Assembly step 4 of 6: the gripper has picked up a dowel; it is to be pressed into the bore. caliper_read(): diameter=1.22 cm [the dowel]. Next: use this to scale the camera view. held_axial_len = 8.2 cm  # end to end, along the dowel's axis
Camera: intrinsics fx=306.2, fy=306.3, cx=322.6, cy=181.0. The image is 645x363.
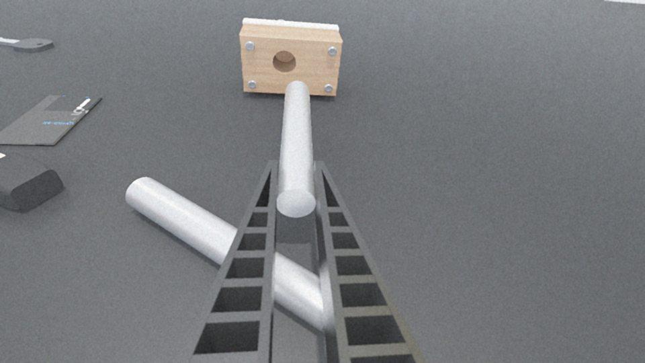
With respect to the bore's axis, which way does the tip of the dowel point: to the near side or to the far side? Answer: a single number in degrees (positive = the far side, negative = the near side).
0.7

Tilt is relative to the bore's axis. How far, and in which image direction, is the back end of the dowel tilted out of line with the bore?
1.6° to the left

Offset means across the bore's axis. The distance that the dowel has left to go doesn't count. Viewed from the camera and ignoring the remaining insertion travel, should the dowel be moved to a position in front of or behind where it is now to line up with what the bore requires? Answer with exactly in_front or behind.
in_front

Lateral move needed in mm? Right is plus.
-6.9 mm

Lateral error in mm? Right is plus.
6.9 mm

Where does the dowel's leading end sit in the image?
[297, 92]

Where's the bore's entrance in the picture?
[284, 62]

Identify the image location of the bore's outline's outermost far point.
[284, 74]

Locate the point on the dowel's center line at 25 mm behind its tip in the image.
[297, 115]

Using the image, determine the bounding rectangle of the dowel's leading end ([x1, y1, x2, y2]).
[285, 81, 309, 103]

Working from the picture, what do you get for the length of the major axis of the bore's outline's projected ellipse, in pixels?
24

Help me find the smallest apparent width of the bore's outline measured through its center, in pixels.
23

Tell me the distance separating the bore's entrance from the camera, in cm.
19.5 cm

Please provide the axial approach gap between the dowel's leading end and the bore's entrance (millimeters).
33.3

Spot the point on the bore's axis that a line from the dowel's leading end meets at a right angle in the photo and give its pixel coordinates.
[283, 86]

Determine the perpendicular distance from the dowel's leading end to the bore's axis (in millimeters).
7.6
